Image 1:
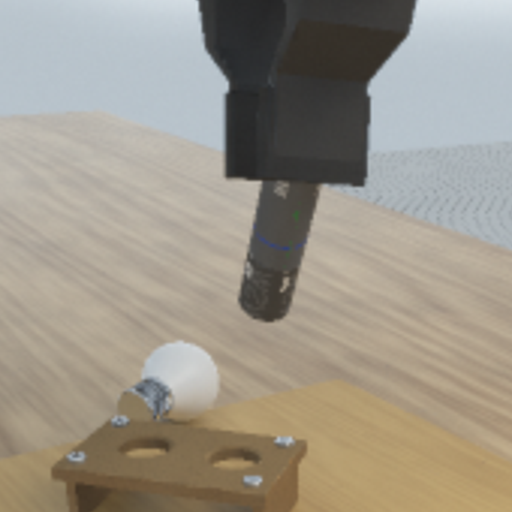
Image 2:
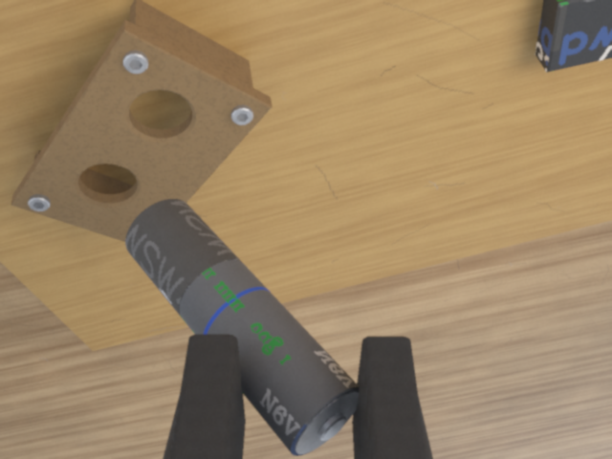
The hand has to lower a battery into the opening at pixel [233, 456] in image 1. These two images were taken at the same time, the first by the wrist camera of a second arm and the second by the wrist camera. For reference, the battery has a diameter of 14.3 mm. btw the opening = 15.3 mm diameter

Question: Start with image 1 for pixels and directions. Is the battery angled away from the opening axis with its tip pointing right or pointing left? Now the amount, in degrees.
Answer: 10° left

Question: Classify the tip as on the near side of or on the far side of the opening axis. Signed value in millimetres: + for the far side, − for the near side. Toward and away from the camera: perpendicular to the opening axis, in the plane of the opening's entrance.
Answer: +3

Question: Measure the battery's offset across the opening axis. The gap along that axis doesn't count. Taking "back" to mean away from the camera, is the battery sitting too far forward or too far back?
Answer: too far back

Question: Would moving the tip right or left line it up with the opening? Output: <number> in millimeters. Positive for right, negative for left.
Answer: -10

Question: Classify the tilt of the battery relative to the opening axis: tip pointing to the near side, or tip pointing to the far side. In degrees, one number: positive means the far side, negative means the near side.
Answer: +29

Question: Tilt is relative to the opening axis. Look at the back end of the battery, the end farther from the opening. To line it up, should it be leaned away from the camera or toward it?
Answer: Away
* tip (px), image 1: (263, 303)
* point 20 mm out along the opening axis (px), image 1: (231, 391)
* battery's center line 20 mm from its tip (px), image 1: (276, 247)
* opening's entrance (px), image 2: (161, 117)
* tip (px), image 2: (158, 228)
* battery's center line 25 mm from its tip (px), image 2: (234, 314)
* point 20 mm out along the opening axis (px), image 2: (162, 175)
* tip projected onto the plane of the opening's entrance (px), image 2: (156, 83)
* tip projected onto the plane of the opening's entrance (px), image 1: (267, 452)
